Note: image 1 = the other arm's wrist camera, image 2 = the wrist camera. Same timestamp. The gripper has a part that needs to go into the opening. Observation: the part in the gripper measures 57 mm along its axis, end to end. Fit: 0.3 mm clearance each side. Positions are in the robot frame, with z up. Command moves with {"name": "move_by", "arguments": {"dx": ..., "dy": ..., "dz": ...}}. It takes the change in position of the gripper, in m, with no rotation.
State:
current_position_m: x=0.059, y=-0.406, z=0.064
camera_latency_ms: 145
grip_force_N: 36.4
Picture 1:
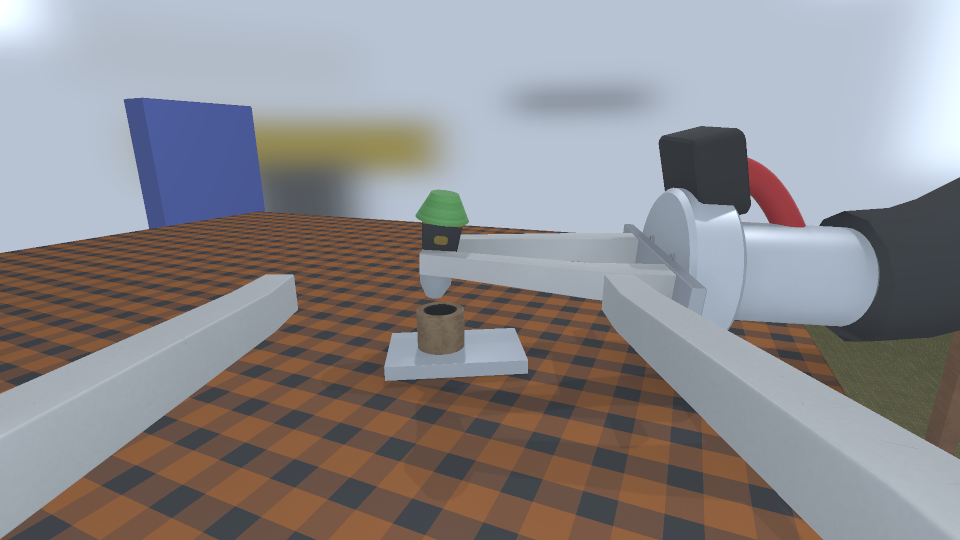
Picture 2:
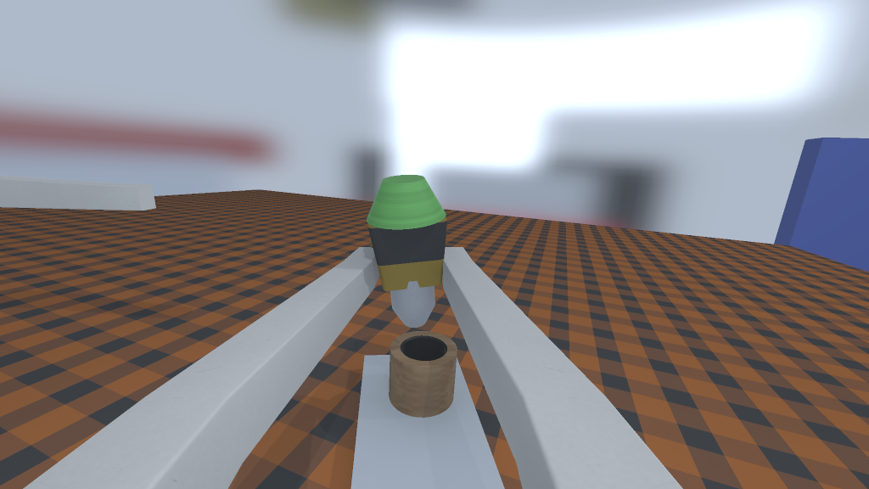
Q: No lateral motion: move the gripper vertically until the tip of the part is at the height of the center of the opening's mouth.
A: {"name": "move_by", "arguments": {"dx": 0.000, "dy": 0.000, "dz": -0.010}}
